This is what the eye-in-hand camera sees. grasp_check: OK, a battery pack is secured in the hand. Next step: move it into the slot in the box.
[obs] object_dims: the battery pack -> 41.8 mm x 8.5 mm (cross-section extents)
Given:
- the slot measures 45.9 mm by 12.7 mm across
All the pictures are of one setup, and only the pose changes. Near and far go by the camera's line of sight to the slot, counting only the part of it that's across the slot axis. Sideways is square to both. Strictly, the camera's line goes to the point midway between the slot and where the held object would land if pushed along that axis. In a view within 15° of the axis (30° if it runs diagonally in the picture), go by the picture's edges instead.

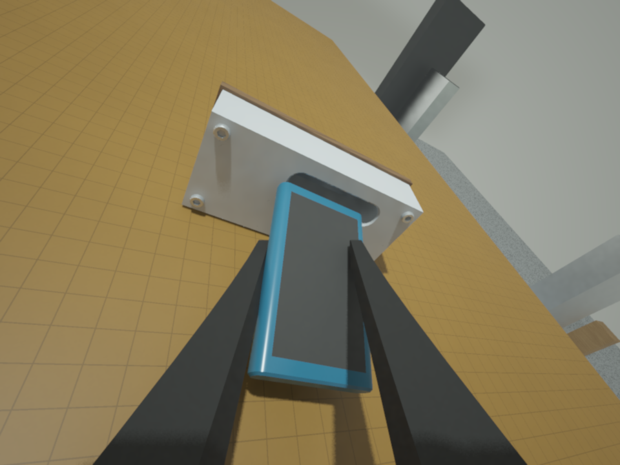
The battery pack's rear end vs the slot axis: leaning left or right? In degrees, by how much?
left, 8°
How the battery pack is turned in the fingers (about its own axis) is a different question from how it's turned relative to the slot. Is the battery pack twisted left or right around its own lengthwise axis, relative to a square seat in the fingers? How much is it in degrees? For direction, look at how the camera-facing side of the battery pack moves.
right, 30°
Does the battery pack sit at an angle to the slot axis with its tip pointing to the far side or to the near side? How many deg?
near side, 11°
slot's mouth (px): (334, 201)
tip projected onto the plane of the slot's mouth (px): (320, 201)

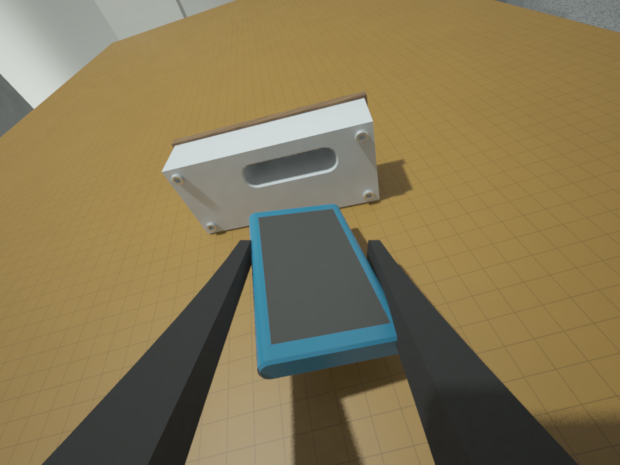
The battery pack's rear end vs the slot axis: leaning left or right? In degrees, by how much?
right, 9°
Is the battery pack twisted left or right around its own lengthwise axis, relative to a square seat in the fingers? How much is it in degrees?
left, 1°
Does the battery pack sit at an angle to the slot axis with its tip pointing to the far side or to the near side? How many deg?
far side, 12°
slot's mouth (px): (289, 168)
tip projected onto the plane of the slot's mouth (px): (294, 186)

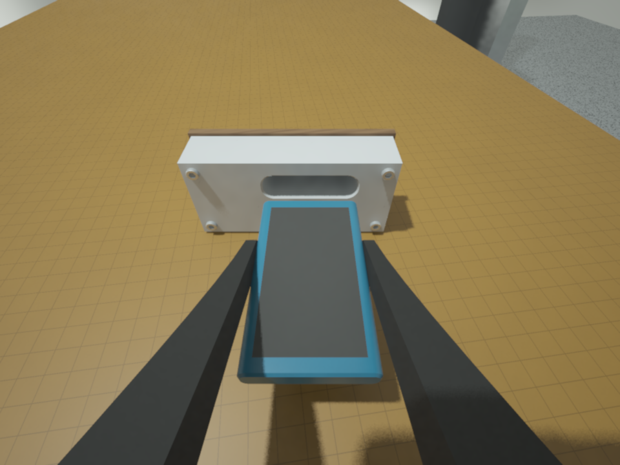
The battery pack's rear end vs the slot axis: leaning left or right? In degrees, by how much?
0°
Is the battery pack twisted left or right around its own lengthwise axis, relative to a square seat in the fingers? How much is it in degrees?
0°
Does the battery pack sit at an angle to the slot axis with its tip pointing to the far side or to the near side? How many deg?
0°
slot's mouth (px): (309, 187)
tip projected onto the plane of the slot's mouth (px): (309, 187)

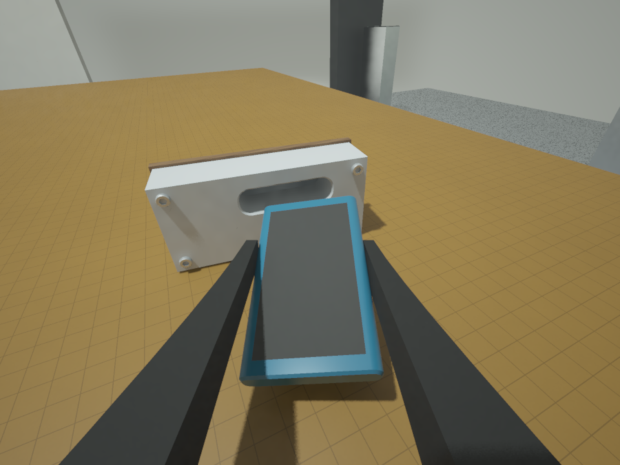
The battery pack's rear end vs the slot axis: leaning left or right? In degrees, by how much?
left, 21°
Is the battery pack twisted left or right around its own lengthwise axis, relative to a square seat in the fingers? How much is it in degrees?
left, 10°
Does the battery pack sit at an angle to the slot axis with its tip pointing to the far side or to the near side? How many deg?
near side, 6°
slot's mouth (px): (287, 196)
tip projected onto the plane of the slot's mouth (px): (301, 193)

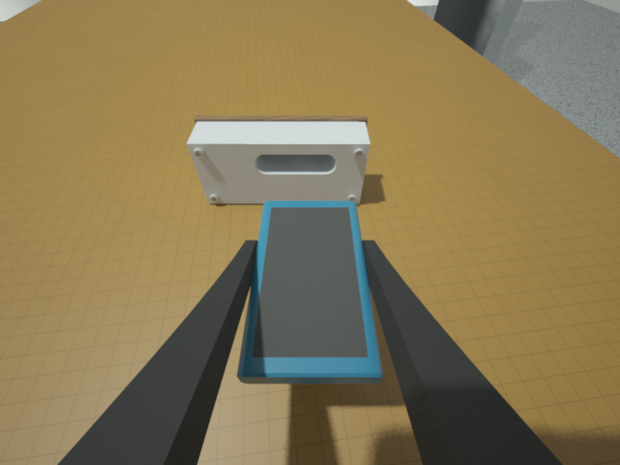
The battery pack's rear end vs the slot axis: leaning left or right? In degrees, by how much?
0°
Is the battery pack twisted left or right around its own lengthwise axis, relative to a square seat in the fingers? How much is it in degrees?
0°
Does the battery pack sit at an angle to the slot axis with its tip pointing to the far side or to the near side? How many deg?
far side, 2°
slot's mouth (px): (295, 164)
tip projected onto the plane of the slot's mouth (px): (310, 147)

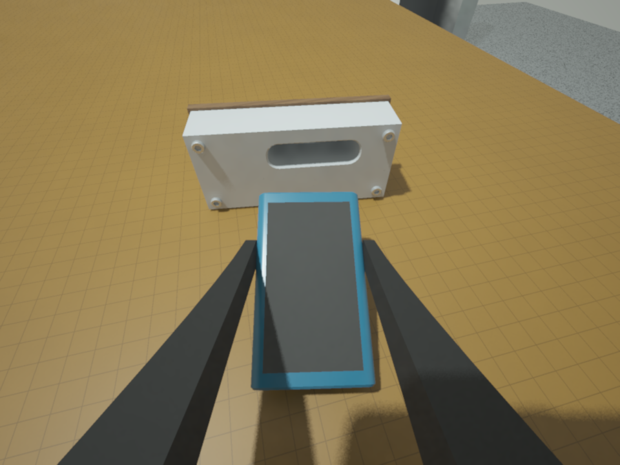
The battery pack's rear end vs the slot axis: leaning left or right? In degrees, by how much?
left, 7°
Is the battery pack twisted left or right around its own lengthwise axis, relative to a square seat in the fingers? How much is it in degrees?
right, 1°
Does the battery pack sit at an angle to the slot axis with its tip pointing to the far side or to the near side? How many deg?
near side, 19°
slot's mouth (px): (314, 154)
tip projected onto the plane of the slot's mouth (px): (302, 155)

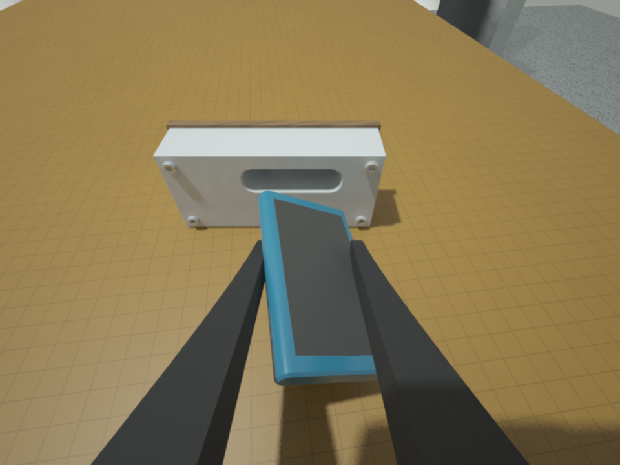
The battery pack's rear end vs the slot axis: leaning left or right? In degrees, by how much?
right, 10°
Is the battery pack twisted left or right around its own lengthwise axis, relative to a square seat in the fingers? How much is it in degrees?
right, 28°
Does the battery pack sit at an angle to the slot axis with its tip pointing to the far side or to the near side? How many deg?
far side, 1°
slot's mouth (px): (291, 181)
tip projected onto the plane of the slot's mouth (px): (303, 187)

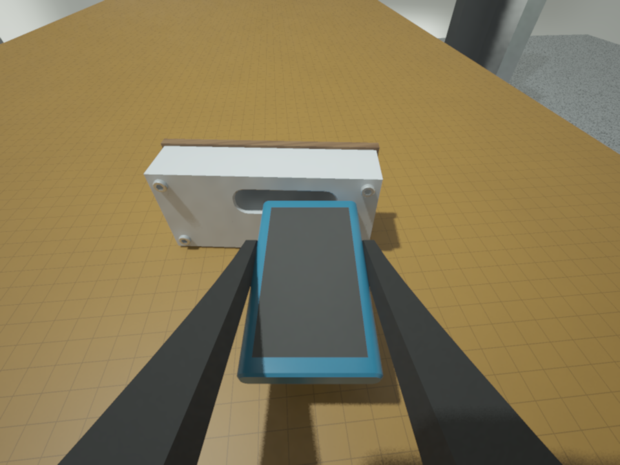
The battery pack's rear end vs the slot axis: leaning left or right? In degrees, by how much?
right, 2°
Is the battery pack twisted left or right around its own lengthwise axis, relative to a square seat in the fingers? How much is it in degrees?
0°
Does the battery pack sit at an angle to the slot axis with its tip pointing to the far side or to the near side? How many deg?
near side, 2°
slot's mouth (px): (285, 202)
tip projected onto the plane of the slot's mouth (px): (310, 205)
